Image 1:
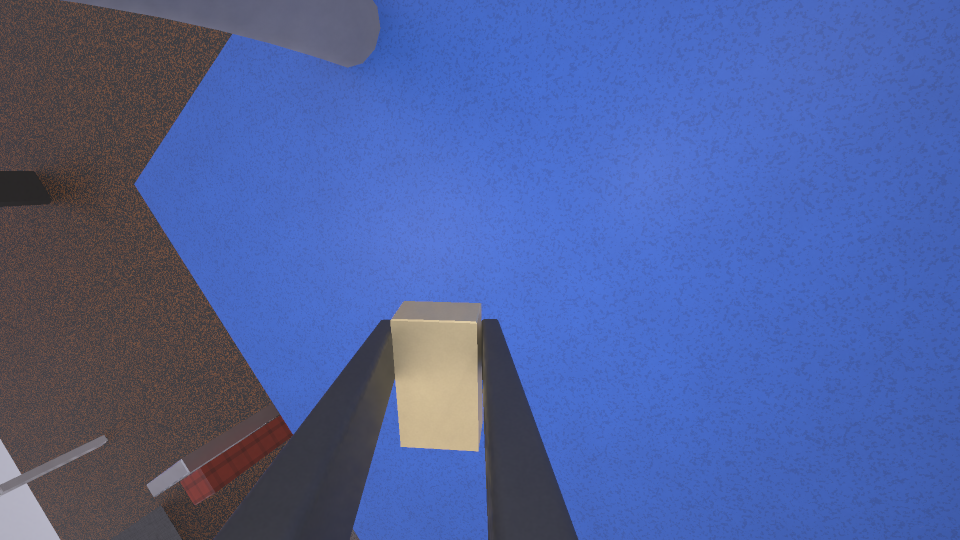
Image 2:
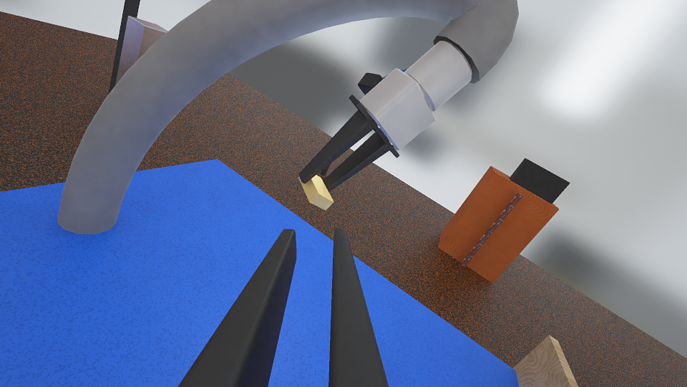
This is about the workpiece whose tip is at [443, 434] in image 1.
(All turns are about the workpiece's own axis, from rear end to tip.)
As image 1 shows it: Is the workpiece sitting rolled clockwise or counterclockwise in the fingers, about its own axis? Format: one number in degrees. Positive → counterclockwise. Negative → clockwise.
-6
